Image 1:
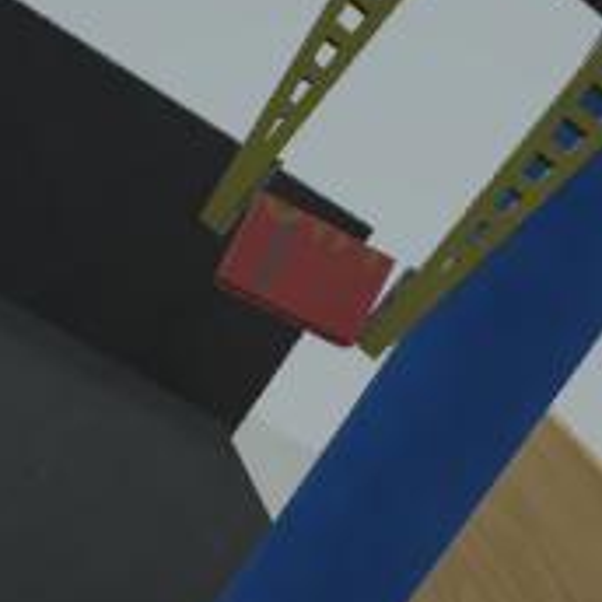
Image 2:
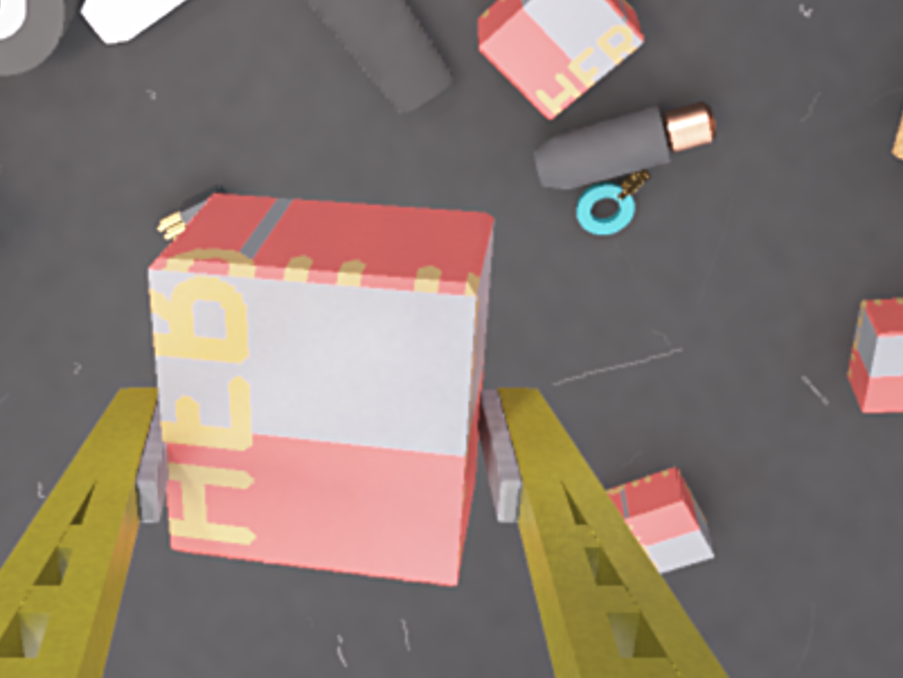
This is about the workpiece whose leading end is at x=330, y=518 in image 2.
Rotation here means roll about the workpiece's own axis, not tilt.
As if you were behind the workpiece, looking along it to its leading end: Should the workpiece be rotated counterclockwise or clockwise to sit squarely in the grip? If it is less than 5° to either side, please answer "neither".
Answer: counterclockwise

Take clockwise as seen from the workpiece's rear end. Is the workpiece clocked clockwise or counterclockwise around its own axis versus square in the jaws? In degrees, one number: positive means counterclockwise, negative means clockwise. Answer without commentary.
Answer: -12
